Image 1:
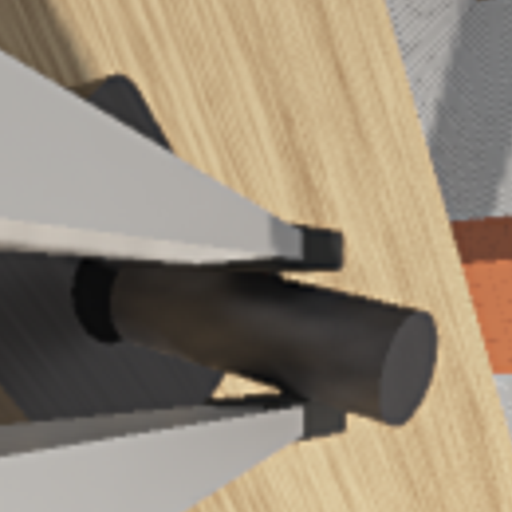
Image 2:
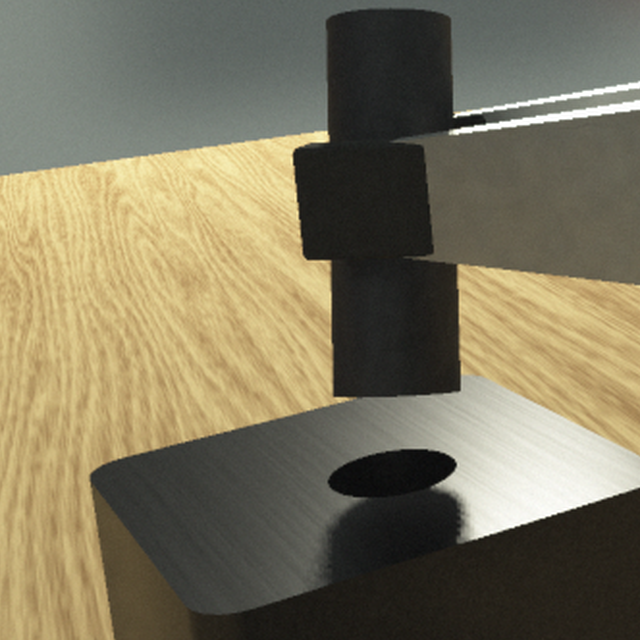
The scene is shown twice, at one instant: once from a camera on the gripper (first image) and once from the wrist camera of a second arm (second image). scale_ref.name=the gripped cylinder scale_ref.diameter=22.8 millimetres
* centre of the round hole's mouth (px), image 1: (107, 295)
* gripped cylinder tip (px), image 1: (146, 295)
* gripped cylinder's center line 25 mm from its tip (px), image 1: (232, 319)
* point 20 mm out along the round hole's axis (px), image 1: (171, 290)
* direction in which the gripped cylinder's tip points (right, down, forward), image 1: [-0.81, -0.24, 0.54]
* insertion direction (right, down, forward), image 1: [-0.82, 0.03, 0.57]
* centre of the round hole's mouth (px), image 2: (392, 472)
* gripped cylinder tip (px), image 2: (397, 393)
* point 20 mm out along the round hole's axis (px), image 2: (379, 366)
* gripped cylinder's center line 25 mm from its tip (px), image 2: (394, 253)
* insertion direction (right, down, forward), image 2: [0.09, 0.98, 0.16]
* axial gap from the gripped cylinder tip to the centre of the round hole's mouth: 14.6 mm
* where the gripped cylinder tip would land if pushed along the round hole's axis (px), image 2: (406, 470)
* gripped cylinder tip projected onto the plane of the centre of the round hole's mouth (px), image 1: (101, 299)

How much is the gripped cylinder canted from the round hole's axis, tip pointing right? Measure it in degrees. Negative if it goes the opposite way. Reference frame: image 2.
-5

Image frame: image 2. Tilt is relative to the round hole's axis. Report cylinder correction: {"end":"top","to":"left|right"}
{"end":"top","to":"left"}

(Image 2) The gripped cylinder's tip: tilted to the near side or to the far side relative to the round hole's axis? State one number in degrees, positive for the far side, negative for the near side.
-15

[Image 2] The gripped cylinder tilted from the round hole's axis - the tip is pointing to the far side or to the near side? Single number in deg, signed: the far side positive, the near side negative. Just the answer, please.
-15

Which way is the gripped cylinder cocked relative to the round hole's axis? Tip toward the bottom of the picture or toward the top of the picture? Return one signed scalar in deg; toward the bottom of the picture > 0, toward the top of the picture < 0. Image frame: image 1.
-16

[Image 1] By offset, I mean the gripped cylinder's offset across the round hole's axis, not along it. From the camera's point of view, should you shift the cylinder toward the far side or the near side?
The far side

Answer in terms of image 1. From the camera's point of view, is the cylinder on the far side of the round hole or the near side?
The near side
